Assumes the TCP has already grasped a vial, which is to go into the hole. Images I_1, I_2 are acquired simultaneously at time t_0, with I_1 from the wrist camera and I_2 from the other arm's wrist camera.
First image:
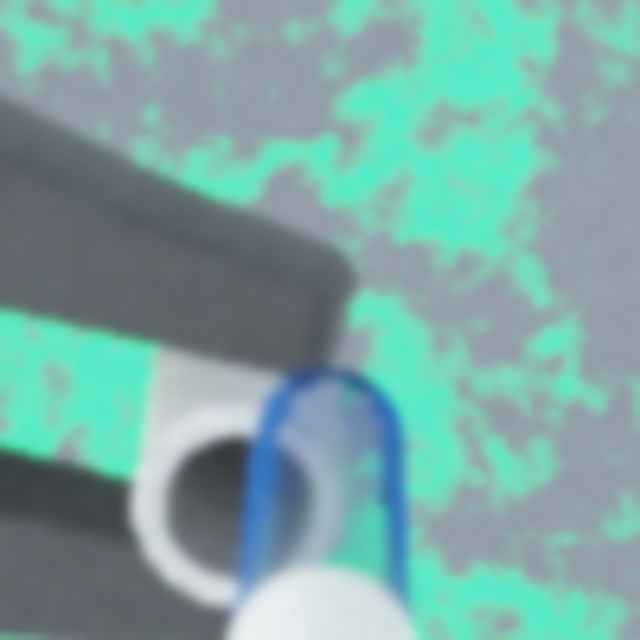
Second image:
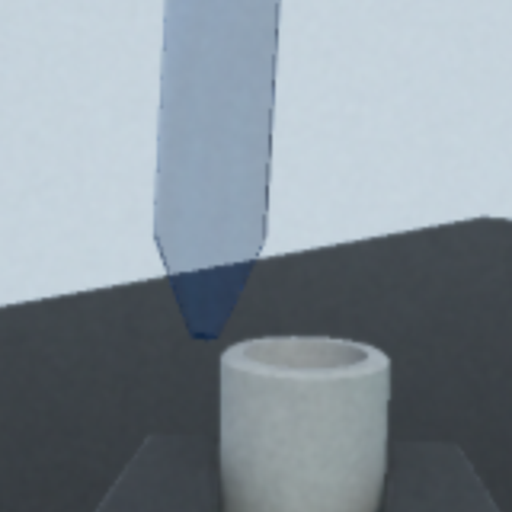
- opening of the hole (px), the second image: (305, 353)
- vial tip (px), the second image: (204, 336)
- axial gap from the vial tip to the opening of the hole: 0 mm
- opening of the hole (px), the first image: (239, 507)
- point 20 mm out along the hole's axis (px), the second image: (313, 88)
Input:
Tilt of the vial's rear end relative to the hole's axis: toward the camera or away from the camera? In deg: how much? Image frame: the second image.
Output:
toward, 1.0 degrees
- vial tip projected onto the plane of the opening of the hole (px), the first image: (331, 396)
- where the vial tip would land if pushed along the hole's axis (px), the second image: (204, 339)
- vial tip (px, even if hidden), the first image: (331, 397)
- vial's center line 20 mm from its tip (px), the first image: (327, 511)
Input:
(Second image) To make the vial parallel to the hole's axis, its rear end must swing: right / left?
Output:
left
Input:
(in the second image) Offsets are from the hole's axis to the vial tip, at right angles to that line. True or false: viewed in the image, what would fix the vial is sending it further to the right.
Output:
True
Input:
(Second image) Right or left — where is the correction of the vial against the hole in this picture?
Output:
Right
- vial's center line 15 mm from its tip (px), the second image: (214, 145)
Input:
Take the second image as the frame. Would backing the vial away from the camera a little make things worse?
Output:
Yes
